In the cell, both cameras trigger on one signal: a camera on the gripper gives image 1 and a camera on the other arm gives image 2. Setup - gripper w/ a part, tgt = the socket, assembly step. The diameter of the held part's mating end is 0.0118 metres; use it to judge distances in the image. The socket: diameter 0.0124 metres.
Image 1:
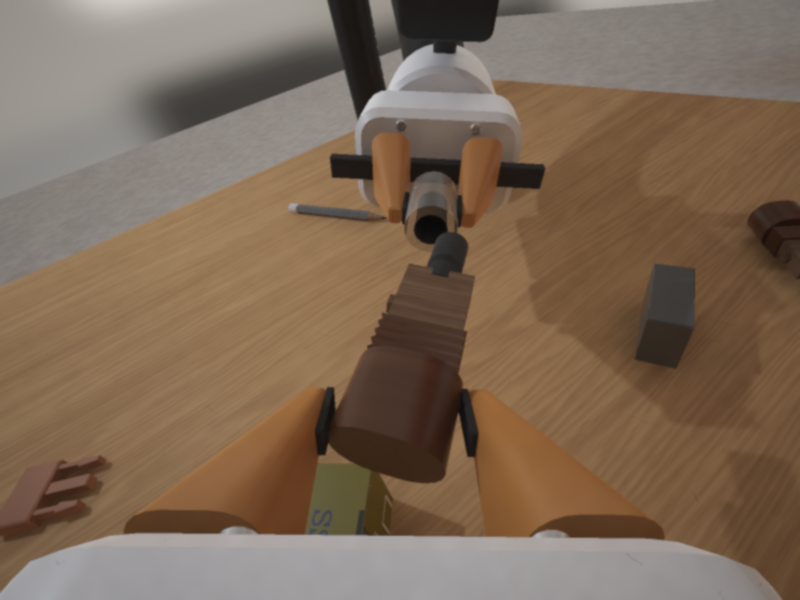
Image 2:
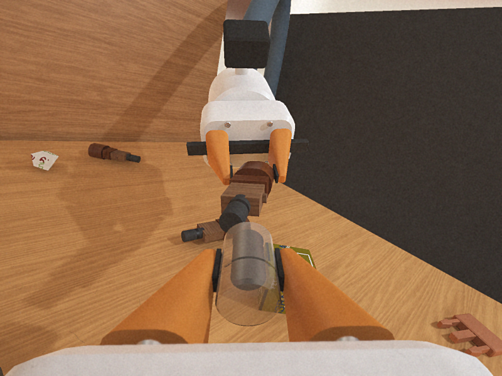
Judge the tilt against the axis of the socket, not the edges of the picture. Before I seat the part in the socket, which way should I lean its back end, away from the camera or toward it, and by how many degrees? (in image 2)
Toward the camera, by 4.0 degrees.
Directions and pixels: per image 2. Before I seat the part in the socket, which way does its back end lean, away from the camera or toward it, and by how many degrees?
Away from the camera, by 4.0 degrees.
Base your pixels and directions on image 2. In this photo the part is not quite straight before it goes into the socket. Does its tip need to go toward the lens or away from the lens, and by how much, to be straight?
Away from the lens, 4.0°
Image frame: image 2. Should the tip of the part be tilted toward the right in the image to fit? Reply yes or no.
yes
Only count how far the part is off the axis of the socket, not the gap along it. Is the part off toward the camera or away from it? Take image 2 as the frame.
toward
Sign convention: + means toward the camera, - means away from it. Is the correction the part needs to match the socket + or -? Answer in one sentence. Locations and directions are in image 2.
The correction is -.
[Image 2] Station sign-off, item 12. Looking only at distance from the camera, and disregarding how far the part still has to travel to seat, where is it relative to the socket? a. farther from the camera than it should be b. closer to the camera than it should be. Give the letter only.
b
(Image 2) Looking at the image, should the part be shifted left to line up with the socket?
No
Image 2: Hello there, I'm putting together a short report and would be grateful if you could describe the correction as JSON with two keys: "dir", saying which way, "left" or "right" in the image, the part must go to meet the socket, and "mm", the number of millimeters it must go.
{"dir": "right", "mm": 8.1}
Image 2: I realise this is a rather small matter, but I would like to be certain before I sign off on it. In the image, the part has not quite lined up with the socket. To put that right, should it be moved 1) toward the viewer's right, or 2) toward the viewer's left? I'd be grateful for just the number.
1
